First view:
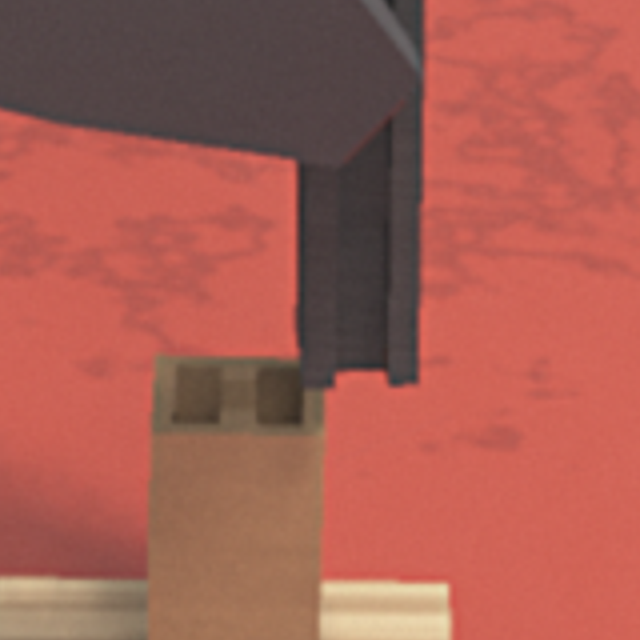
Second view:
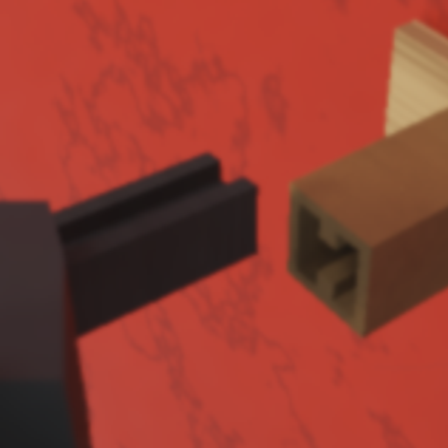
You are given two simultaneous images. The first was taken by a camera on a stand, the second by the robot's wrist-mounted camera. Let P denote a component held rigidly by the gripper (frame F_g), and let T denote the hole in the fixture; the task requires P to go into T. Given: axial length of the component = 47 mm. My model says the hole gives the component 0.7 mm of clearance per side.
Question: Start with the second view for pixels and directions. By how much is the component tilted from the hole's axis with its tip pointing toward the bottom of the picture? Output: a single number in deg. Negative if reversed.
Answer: 2
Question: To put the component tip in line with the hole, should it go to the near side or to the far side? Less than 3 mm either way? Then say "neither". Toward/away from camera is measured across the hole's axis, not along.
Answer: neither
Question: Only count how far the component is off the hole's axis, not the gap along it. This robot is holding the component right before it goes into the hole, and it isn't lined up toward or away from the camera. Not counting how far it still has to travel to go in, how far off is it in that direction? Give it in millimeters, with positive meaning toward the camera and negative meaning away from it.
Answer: -2.3 mm
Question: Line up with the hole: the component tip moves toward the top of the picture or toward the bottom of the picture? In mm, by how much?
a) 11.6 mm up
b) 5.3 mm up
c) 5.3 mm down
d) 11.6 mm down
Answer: d
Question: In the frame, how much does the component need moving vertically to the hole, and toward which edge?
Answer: 11.6 mm, toward the bottom edge
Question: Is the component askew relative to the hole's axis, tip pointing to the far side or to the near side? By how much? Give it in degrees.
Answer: Far side, 3°
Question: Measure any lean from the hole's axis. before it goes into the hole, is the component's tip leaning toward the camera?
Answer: no
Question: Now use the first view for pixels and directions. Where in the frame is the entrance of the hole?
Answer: (239, 394)
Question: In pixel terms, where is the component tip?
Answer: (356, 359)
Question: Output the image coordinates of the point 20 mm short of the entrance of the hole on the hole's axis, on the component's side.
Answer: (243, 191)
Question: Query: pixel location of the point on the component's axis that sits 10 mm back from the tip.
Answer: (357, 259)
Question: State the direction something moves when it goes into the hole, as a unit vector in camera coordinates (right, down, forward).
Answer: [-0.08, 0.91, 0.42]
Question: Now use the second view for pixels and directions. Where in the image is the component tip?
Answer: (233, 202)
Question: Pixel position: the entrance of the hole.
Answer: (326, 260)
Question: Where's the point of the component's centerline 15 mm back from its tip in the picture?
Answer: (129, 246)
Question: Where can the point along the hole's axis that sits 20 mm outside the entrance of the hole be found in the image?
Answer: (193, 331)
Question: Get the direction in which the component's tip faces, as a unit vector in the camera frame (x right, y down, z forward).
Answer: [0.75, -0.33, 0.57]
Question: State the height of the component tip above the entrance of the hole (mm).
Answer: 6.8 mm
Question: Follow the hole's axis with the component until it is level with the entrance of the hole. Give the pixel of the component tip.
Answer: (276, 181)
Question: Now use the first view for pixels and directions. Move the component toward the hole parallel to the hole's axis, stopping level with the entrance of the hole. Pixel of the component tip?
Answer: (354, 428)
